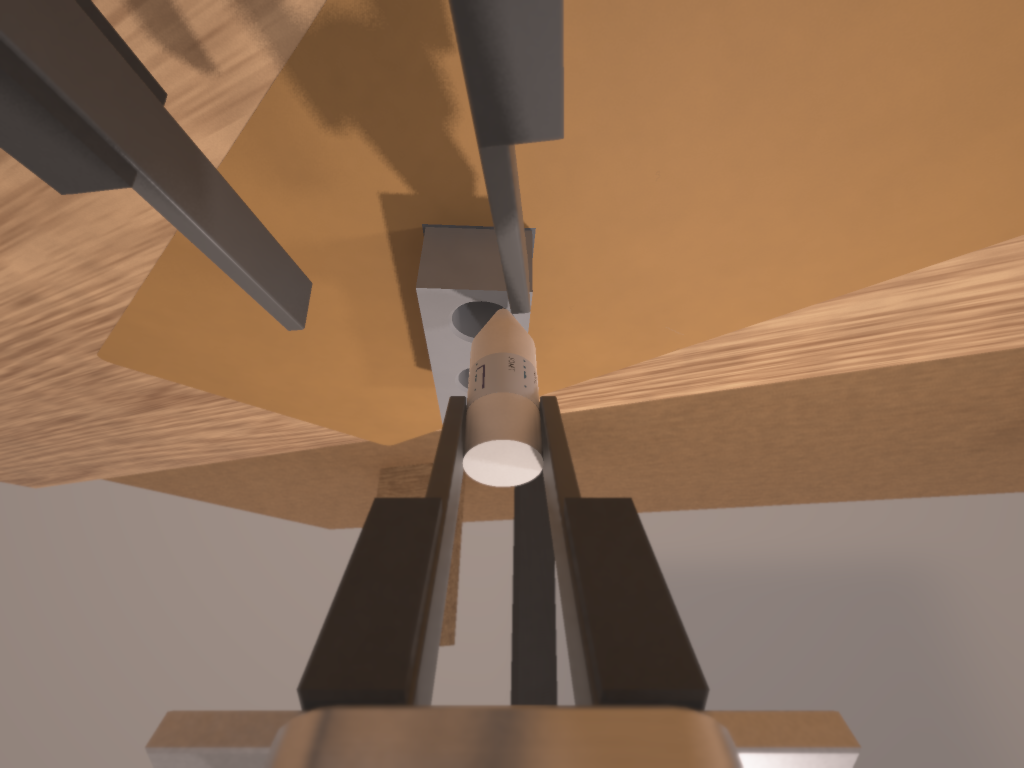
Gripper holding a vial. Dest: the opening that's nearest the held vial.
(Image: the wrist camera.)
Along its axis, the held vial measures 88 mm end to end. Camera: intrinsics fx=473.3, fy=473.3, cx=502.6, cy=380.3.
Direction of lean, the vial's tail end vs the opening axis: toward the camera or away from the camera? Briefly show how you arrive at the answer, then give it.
If it were straight, the vial would be seen about 51° from end-on
It's seen about 37° from end-on
Its tail end leans 51 - 37 = 14° toward the camera, so its tip points away from the camera
Answer: Toward

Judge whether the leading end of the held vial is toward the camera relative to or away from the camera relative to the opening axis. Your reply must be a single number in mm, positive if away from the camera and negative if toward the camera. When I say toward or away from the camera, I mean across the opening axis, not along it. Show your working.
Tip at (503, 314), opening at (482, 324)
Gap along the axis ≈ 3.5 mm
Pushed straight in, it lands at (503, 309)
Its miss has a component of 16.1 px toward the camera
Scale that way ≈ 1.26 px/mm
Offset = 16.1 / 1.26 = 12.8 mm
Answer: -12.8

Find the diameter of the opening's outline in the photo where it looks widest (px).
61 px

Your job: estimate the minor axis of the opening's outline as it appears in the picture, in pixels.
38 px

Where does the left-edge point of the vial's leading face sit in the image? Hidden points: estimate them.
(495, 314)

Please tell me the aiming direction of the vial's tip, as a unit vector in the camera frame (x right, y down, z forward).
[0.00, -0.71, 0.70]

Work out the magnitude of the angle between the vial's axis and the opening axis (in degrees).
14 deg
